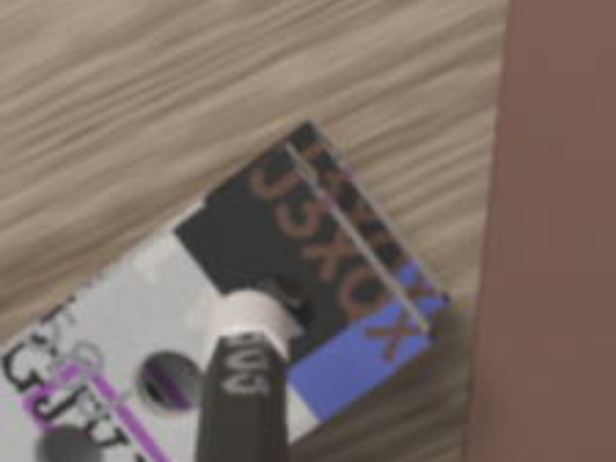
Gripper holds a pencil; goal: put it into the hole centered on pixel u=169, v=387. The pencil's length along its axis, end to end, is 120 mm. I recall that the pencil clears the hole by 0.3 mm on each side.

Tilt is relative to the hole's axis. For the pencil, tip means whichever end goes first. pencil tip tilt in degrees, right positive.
-11
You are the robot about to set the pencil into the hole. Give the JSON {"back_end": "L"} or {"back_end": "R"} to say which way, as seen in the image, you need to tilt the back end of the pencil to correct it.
{"back_end": "L"}
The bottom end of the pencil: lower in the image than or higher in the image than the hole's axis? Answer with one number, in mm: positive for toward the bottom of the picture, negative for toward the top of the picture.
-19.6
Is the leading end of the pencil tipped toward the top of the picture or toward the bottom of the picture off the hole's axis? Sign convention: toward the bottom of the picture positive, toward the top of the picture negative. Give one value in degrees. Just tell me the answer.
-1
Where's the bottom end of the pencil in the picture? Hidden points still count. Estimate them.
[248, 325]
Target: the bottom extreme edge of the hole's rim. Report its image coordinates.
[170, 421]
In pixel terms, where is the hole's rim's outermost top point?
[169, 353]
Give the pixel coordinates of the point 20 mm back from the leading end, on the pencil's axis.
[243, 399]
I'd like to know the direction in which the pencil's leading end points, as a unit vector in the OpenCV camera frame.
[0.01, -0.24, 0.97]
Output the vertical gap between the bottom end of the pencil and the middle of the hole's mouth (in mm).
32.9 mm
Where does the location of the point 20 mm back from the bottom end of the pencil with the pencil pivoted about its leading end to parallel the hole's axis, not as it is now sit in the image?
[202, 393]
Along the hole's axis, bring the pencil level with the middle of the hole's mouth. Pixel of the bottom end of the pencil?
[305, 239]
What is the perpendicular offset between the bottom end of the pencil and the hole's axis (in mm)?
25.8 mm
